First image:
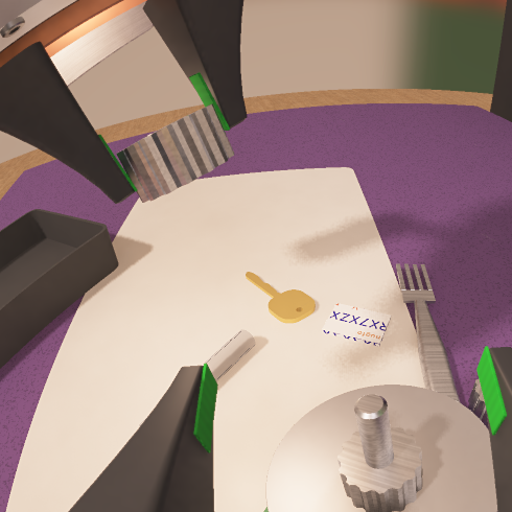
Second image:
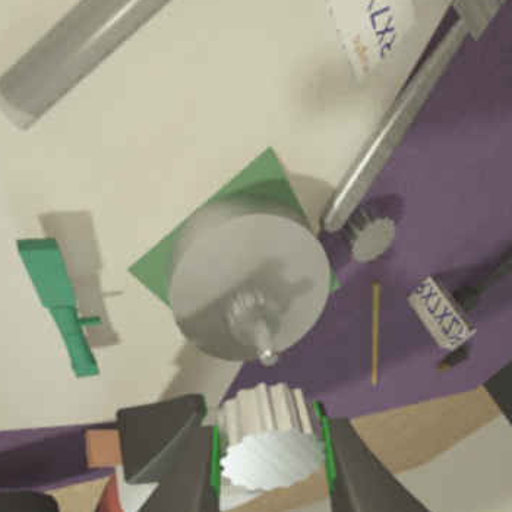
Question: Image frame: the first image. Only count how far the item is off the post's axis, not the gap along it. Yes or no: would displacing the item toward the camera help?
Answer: Yes

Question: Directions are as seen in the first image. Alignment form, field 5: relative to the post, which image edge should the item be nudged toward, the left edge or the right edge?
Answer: Right edge

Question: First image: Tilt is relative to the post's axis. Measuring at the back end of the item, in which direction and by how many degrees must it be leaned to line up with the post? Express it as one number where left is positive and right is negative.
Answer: -8.4°
